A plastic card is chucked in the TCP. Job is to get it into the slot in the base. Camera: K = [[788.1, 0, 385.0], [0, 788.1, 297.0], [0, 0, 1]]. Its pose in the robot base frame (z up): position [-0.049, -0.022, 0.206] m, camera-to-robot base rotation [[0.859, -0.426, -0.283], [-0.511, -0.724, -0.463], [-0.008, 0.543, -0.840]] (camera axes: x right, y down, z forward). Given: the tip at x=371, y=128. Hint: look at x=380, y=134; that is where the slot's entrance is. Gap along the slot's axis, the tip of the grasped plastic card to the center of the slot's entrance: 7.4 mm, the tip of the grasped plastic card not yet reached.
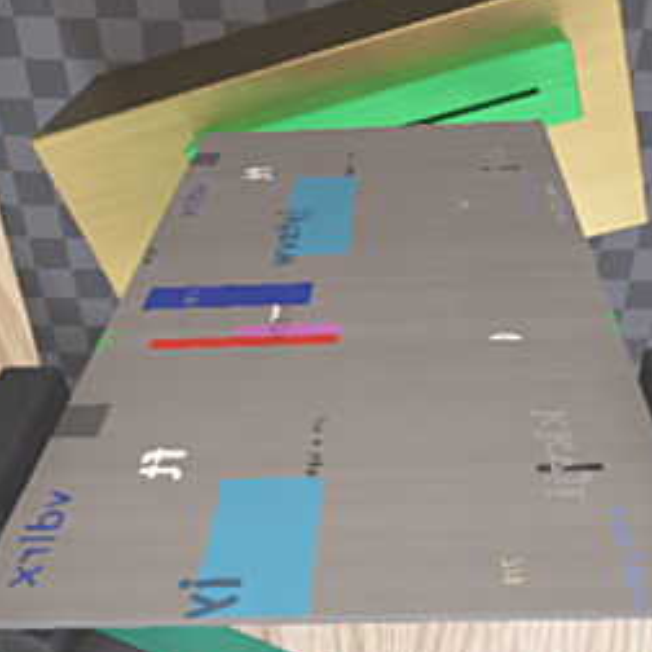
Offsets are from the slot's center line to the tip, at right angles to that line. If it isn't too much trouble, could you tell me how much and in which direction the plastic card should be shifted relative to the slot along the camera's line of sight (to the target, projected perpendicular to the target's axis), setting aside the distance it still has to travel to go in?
3.7 mm away from the camera
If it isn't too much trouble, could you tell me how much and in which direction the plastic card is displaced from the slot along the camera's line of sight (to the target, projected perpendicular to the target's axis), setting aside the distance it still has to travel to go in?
3.7 mm toward the camera
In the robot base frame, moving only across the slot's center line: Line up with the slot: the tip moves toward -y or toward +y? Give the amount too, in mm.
-y, 3.9 mm
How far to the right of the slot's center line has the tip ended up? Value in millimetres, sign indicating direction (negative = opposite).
-1.5
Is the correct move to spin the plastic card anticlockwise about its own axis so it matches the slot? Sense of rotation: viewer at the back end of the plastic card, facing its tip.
yes
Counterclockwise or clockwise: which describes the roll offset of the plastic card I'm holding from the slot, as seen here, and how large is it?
Clockwise, 13.4°.
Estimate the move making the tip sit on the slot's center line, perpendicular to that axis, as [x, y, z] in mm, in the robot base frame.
[-0.8, -3.9, 0.0]
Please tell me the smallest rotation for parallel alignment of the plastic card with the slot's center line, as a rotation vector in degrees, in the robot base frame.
[-2, 2, 0]
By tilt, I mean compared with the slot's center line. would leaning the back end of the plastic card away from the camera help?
no
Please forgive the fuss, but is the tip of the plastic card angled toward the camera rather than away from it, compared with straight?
Yes
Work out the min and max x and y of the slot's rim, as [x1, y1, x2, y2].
[236, 88, 533, 177]
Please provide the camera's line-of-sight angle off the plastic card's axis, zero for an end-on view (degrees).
23.4°
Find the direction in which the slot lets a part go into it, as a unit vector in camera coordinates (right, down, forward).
[0.01, -0.54, 0.84]
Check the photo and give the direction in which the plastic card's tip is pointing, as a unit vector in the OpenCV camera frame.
[0.02, -0.58, 0.82]
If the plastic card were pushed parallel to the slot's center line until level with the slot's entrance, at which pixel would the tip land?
x=372, y=112
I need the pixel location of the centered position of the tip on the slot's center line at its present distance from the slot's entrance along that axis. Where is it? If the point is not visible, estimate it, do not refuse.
x=380, y=151
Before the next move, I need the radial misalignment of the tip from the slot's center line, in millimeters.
4.0 mm
